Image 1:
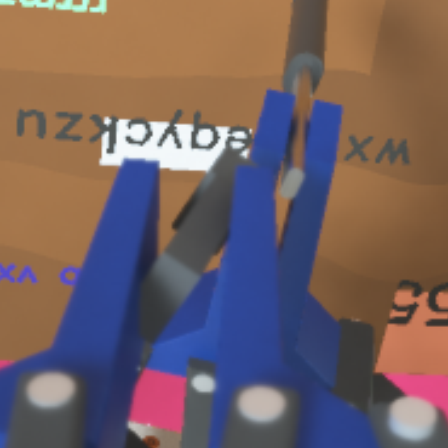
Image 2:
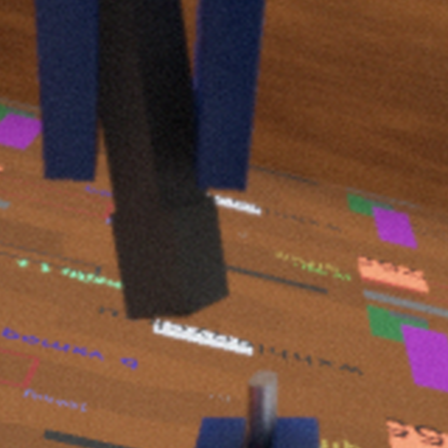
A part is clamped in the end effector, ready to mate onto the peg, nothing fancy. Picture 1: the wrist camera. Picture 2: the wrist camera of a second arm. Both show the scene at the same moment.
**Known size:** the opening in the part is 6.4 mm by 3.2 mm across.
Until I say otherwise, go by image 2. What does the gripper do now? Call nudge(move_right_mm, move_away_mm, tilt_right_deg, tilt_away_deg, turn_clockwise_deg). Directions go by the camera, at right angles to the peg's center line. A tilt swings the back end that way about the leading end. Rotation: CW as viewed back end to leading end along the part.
nudge(9.8, -2.1, 8, -5, -9)
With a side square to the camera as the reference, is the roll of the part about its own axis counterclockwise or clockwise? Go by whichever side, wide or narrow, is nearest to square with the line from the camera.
Clockwise
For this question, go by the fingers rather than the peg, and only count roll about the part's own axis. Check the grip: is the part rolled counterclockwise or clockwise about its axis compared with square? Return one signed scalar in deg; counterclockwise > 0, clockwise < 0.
-28.7
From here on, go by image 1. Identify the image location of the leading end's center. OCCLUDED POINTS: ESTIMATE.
(230, 185)
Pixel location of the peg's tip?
(291, 183)
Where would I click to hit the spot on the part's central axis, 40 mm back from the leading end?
(158, 298)
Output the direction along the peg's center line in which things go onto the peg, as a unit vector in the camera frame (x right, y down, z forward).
[0.07, -0.49, 0.87]
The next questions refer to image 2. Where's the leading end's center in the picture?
(179, 307)
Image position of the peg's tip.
(262, 378)
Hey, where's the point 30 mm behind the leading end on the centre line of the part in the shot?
(138, 37)
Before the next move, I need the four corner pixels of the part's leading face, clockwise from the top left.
(124, 320), (170, 298), (231, 296), (189, 317)
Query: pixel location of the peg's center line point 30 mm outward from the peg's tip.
(267, 117)
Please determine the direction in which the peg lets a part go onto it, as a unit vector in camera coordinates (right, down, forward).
[-0.04, 0.91, 0.40]
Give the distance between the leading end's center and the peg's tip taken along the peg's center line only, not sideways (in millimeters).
8 mm
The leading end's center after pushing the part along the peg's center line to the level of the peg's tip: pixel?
(179, 371)
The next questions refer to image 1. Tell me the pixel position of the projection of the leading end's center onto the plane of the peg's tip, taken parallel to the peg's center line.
(234, 163)
